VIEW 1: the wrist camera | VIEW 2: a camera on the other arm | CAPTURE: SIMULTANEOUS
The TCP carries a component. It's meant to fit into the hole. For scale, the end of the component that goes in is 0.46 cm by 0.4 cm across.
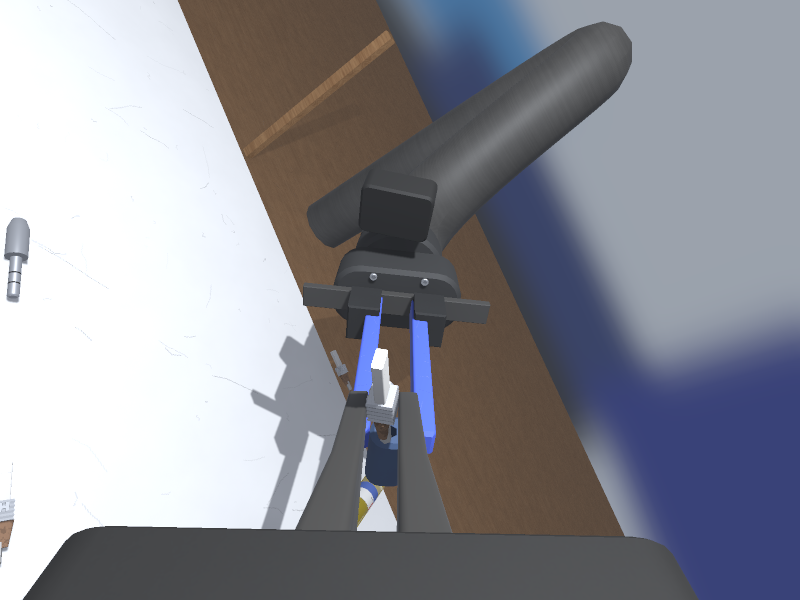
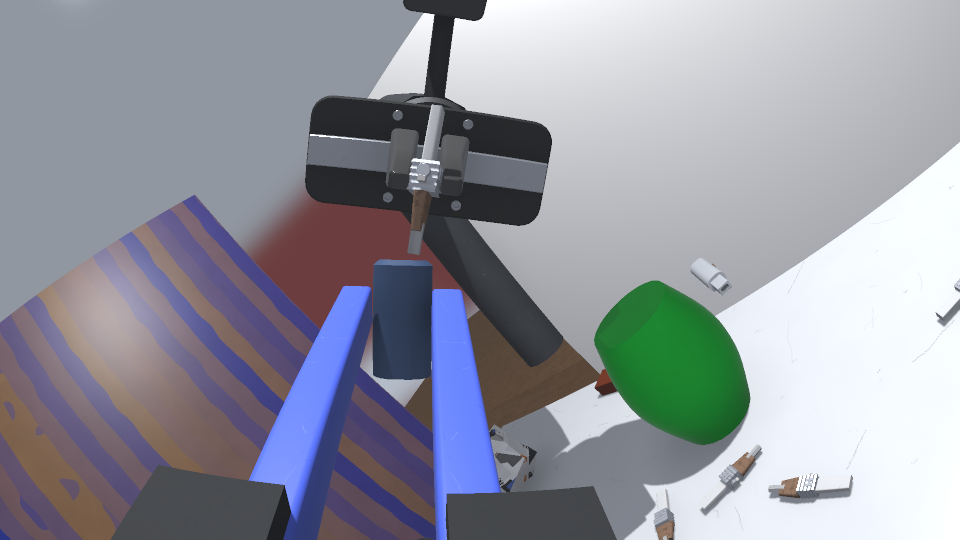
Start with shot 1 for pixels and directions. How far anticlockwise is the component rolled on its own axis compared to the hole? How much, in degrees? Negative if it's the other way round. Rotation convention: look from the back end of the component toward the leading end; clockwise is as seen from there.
-11

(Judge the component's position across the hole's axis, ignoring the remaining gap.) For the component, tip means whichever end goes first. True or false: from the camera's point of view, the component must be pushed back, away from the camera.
True

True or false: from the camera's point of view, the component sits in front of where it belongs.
True

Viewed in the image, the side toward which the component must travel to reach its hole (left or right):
Right

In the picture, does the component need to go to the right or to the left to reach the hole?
It needs to go to the right.

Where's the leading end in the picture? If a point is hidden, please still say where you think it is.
(385,438)

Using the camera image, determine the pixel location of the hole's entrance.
(391,431)

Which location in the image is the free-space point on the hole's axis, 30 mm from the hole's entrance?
(399,390)

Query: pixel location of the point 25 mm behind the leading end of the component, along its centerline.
(383,404)

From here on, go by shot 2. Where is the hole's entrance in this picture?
(406,260)

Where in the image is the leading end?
(413,254)

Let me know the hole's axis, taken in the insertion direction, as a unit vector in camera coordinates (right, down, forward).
[-0.02, 1.00, 0.00]

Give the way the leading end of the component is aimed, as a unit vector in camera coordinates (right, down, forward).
[-0.15, 0.99, -0.01]

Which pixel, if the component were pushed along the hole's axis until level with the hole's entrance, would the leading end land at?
(413,260)

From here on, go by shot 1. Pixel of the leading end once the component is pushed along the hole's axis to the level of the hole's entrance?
(385,441)

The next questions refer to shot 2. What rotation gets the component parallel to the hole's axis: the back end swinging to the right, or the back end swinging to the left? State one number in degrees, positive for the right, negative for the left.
-7

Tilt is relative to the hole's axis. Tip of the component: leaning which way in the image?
Left
